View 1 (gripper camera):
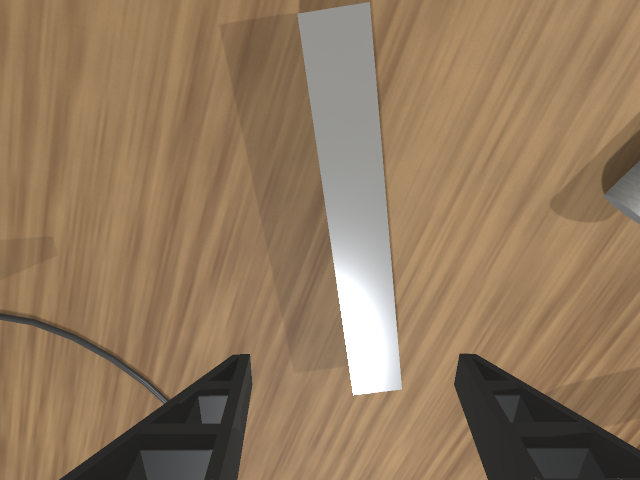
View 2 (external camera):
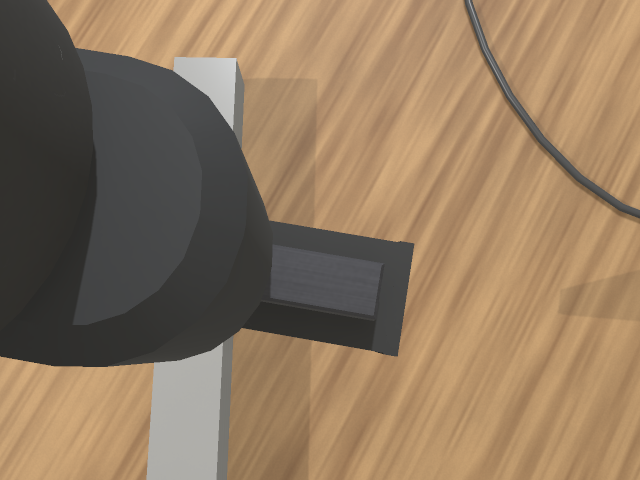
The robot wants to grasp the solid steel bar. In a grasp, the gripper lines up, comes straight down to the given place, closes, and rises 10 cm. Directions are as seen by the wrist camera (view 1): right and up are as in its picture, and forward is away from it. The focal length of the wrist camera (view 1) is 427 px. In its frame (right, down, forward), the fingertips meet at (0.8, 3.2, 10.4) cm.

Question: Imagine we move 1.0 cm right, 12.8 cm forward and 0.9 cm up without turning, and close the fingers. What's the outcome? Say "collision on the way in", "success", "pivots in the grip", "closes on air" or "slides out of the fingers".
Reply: pivots in the grip

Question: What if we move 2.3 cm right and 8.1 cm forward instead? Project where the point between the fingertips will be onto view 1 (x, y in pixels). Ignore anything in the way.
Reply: (392, 312)

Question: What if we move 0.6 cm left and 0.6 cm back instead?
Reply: (331, 378)

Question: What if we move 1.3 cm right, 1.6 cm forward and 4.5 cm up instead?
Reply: (395, 190)

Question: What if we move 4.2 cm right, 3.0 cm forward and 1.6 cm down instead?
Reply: (481, 391)

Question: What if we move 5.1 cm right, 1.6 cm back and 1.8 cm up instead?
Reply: (609, 304)

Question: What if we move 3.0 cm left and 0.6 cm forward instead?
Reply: (235, 362)

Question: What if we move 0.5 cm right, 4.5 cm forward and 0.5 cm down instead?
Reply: (357, 344)

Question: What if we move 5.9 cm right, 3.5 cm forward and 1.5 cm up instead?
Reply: (526, 291)
